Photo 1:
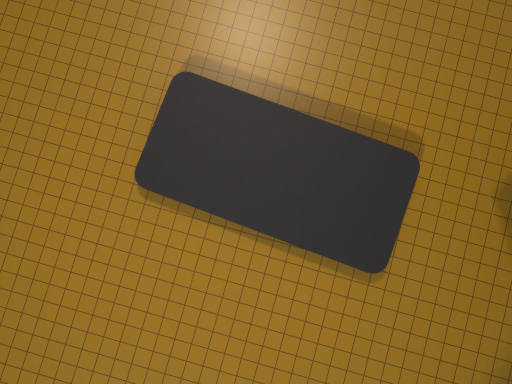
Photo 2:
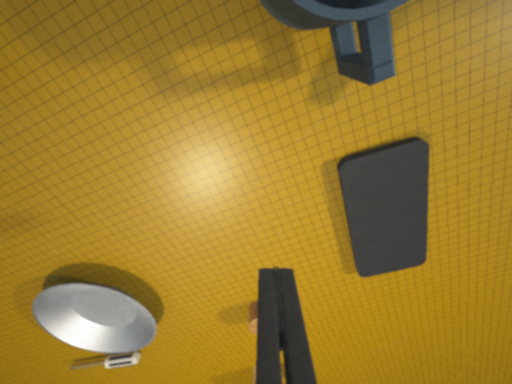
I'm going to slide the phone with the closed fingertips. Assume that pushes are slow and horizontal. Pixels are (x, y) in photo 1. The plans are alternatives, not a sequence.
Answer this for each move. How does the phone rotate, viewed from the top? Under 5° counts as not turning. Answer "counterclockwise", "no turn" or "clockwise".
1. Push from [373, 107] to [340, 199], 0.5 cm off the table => clockwise
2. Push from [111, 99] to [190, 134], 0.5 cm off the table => no turn
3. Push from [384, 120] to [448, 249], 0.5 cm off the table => clockwise
